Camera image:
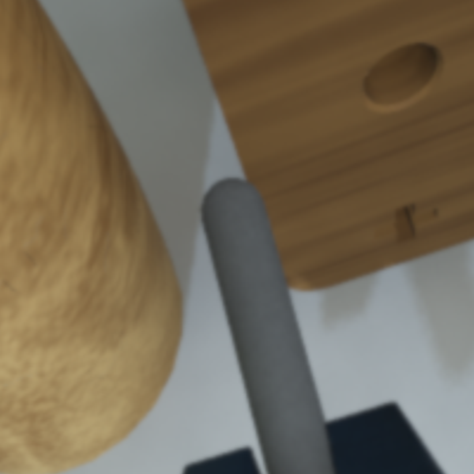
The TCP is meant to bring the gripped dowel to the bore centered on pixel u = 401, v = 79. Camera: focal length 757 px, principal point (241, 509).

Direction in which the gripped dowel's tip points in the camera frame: [-0.23, -0.94, 0.25]
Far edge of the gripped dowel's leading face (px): (230, 194)
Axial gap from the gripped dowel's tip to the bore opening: 0.2 cm
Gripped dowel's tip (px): (225, 186)
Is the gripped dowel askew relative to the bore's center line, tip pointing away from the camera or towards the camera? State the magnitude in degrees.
Away, 1°
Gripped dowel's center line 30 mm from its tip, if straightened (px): (300, 461)
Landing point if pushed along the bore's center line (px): (222, 173)
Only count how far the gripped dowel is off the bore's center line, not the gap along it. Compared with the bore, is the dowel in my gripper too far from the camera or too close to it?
It's too far from the camera.
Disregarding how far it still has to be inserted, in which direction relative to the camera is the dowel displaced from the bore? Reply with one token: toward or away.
away
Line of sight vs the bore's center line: 52°
